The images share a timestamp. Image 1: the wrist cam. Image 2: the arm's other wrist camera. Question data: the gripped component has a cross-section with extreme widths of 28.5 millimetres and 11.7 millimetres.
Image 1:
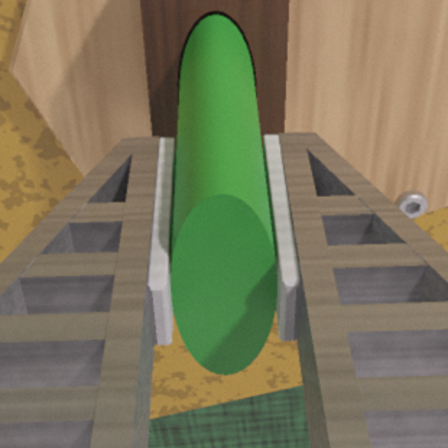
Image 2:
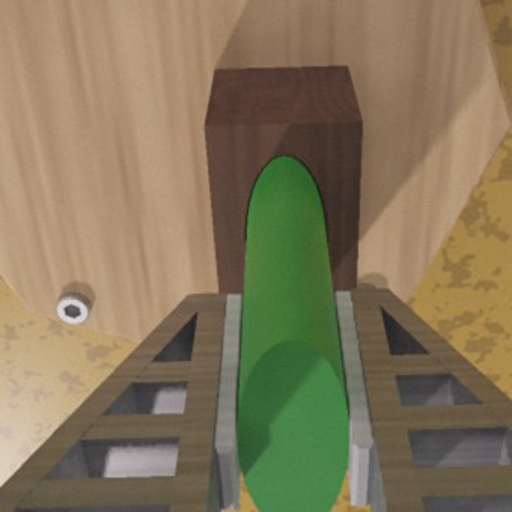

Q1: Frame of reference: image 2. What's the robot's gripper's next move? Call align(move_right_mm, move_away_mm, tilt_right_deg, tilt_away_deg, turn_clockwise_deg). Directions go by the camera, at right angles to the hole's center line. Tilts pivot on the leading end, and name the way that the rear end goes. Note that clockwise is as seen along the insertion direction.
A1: align(0.0, 0.2, 0, 0, 0)
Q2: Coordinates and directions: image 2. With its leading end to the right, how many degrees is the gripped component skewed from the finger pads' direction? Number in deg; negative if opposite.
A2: 0.0
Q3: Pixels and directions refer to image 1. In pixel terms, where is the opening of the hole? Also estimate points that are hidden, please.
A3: (217, 95)
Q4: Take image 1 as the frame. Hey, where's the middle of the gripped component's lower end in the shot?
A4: (217, 97)
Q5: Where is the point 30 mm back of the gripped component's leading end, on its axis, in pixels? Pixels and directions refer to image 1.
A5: (222, 230)
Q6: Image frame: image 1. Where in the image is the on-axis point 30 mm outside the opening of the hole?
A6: (221, 228)
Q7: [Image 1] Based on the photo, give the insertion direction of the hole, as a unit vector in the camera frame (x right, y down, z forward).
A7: [-0.02, -0.55, 0.84]
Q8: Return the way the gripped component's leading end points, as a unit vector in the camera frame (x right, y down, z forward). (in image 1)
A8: [-0.02, -0.55, 0.84]
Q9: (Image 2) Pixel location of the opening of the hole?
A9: (286, 244)
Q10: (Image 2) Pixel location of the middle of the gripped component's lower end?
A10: (286, 243)
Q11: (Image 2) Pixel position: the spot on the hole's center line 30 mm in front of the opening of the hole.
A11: (291, 382)
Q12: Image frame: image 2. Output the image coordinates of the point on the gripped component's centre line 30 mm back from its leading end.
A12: (291, 381)
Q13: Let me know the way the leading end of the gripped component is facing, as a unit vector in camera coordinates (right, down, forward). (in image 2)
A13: [-0.02, -0.55, 0.84]
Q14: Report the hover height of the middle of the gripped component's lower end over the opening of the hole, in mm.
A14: 0.2 mm
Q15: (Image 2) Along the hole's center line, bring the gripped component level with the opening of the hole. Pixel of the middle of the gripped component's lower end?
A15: (286, 242)
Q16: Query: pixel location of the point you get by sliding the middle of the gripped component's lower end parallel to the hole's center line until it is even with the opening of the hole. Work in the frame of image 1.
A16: (217, 96)
